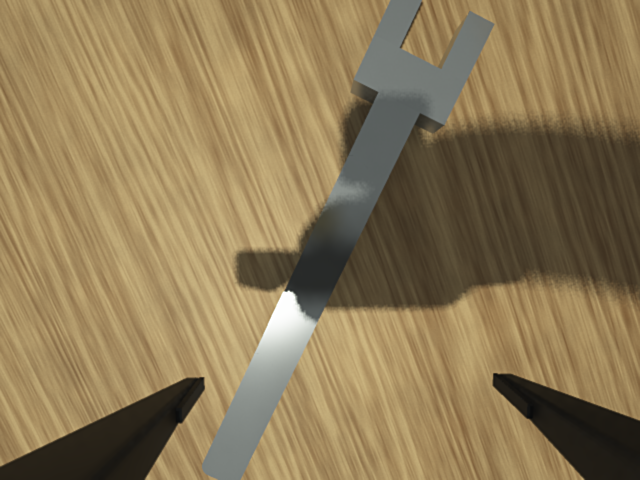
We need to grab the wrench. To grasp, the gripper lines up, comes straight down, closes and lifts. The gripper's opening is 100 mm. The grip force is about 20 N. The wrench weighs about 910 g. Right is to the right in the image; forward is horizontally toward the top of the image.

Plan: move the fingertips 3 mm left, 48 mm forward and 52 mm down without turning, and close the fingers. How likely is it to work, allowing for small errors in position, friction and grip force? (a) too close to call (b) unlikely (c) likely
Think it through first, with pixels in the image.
Open fingertips: (237, 235) and (425, 234)
Their height above the table: 18 mm
Way in: clear.
Between the pads: nothing. They close 4 mm short of it.
Answer: b

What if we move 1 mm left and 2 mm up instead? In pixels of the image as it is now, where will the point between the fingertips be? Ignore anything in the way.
(347, 384)
